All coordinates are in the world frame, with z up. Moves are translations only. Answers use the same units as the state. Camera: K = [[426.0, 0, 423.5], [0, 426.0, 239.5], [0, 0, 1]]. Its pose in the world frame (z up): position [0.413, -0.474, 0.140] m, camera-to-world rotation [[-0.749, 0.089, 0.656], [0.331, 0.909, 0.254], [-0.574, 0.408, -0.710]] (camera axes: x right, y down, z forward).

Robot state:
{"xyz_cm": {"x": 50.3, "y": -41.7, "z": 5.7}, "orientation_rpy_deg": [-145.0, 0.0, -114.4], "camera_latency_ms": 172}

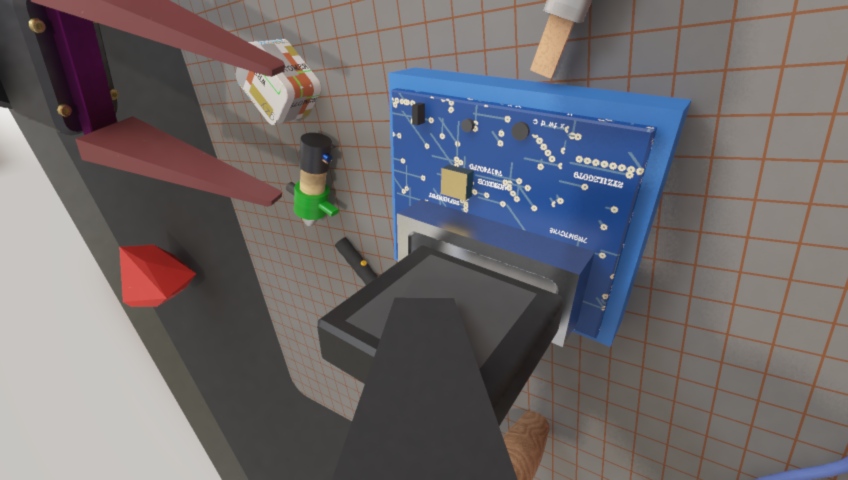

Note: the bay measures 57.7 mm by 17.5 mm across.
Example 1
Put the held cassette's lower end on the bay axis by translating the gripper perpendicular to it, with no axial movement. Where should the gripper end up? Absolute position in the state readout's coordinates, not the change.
{"x": 50.6, "y": -42.1, "z": 5.7}

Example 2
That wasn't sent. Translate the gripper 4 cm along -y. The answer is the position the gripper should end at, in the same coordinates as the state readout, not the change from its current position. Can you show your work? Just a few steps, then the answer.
Now at {"x": 50.3, "y": -41.7, "z": 5.7}
Move by {"x": 0.0, "y": -4.0, "z": 0.0}
x: 50.3 + 0.0 = 50.3
y: -41.7 - 4.0 = -45.7
z: 5.7 + 0.0 = 5.7
=> {"x": 50.3, "y": -45.7, "z": 5.7}
